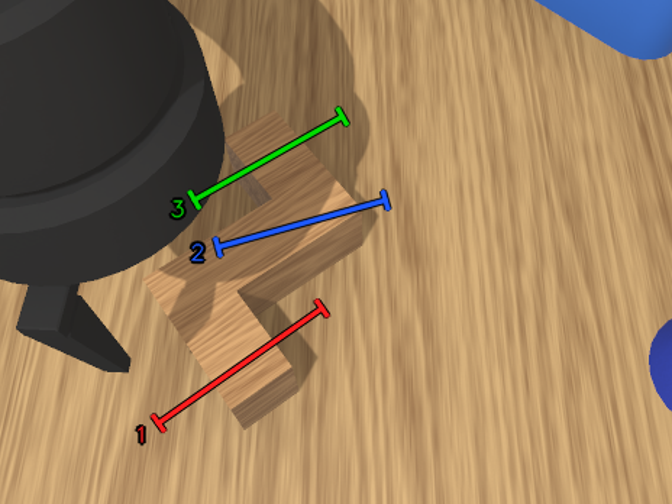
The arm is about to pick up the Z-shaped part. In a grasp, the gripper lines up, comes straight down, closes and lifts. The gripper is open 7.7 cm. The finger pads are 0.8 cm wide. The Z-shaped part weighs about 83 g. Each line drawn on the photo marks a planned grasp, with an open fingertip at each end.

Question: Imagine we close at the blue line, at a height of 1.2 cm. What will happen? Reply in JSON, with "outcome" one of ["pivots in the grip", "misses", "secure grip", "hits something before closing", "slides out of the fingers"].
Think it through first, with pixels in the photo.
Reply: Open fingertips: (217, 247) and (385, 200)
Way in: clear.
The fingers overlap it by 2.0 cm from their tips.
Width at the pads: 3.4 cm
Once gripped, the pads press on it about 20° from head-on.
Weight: about 83 g
Center of mass: (260, 260), 2.0 cm horizontally from the middle of where it's gripped
The pads can hold that.
Answer: {"outcome": "secure grip"}
